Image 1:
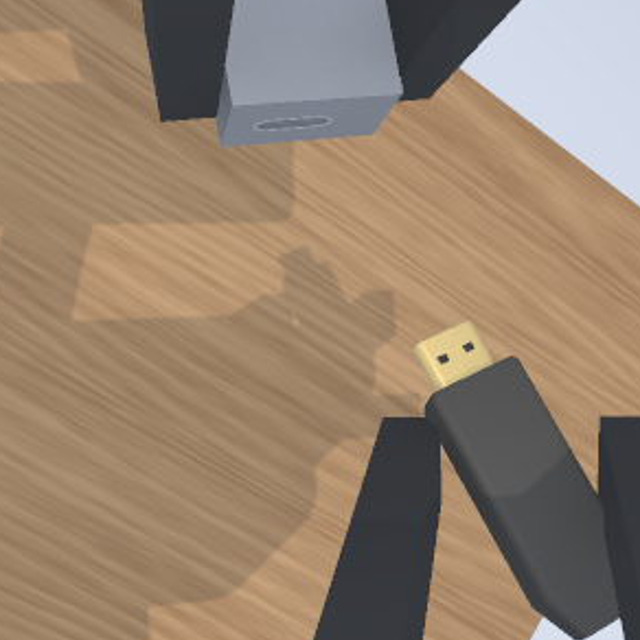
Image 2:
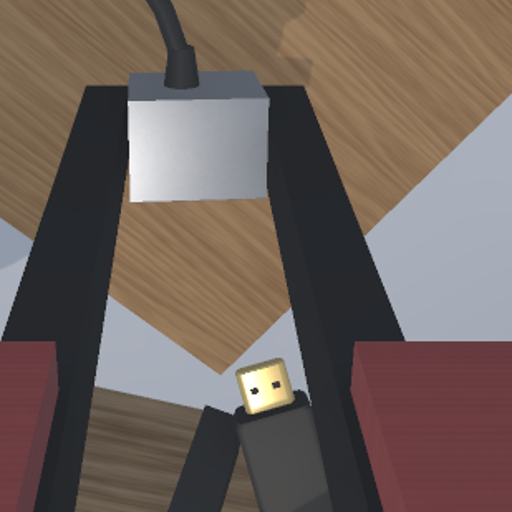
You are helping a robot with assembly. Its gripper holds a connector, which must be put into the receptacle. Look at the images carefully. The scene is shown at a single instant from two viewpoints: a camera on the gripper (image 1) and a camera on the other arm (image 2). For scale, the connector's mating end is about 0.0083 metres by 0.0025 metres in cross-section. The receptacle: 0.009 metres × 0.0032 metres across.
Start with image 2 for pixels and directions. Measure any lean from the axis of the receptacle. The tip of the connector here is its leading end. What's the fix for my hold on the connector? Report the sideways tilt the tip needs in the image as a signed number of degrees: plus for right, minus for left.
16°
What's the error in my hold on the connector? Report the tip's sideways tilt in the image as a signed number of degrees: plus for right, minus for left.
-16°
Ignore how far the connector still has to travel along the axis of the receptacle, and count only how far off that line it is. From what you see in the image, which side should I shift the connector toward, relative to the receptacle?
The left
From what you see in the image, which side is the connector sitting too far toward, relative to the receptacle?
The right
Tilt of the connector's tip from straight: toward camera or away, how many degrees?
Away, 13°
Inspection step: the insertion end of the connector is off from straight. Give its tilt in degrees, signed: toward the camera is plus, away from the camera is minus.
-13°
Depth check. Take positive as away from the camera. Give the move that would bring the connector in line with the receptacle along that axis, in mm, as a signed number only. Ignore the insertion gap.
+5.6
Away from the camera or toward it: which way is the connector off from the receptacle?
toward
